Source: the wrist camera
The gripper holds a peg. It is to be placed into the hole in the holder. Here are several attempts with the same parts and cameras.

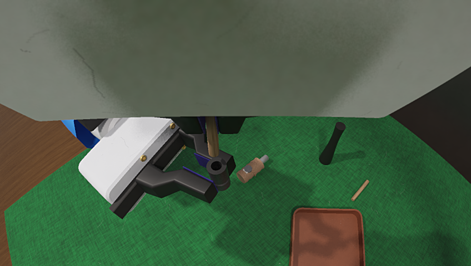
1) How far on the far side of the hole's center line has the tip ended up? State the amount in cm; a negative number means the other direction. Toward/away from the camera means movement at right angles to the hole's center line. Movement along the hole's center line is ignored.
0.36
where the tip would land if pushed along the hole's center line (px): [216, 160]

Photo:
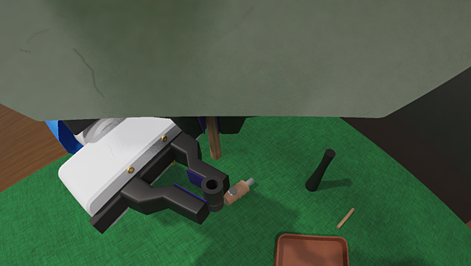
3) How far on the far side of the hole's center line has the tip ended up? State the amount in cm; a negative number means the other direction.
1.53
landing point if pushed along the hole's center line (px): [216, 162]

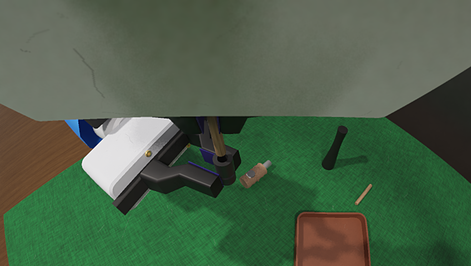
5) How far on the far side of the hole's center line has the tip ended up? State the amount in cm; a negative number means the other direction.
0.01
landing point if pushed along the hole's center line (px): [222, 158]

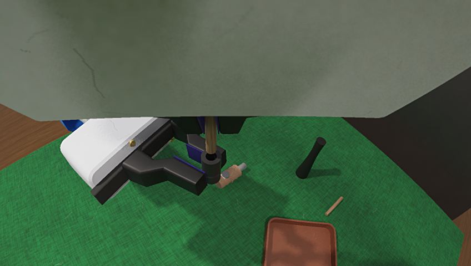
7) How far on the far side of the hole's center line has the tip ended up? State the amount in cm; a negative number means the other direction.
0.24
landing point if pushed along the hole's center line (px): [211, 152]
